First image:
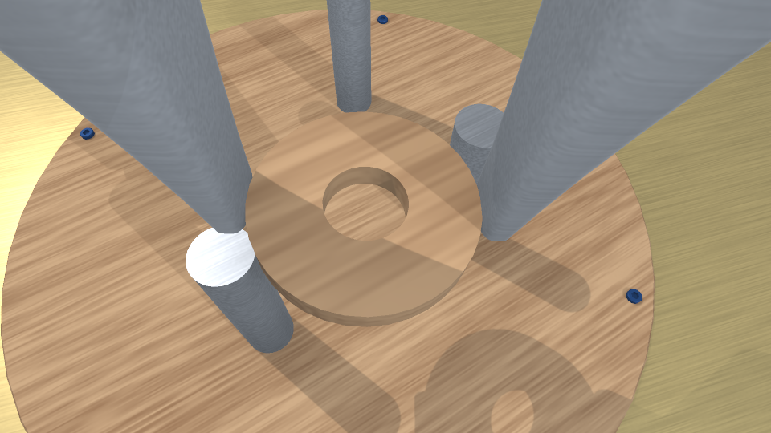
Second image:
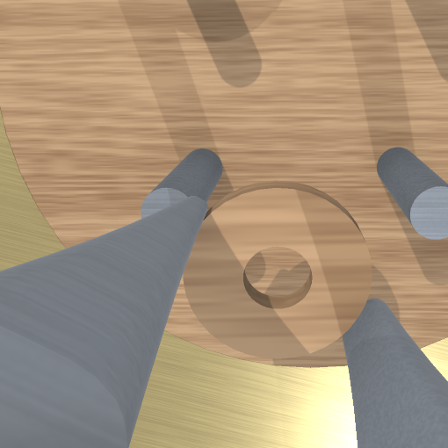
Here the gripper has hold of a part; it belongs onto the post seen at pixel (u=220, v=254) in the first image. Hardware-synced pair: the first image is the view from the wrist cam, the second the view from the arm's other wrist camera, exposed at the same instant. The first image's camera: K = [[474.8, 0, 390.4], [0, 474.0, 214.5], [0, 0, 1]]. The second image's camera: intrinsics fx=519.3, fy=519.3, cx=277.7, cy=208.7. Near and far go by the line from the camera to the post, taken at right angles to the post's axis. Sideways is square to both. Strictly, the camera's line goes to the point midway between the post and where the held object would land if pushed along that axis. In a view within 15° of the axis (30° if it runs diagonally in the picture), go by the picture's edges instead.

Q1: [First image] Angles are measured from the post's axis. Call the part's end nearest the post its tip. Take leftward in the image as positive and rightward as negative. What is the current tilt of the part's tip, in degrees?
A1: 2.2°
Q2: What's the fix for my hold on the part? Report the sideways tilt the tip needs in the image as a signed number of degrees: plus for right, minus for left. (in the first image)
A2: 2.2°
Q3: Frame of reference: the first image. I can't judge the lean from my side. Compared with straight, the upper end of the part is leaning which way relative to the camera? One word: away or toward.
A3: toward
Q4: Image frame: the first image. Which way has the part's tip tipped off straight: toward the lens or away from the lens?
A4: Away from the lens, by 1.6°.
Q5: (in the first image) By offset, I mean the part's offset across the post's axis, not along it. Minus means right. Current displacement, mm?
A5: -32 mm
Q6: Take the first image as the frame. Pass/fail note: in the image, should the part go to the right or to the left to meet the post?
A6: To the left
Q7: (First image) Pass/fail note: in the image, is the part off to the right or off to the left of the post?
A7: Off to the right
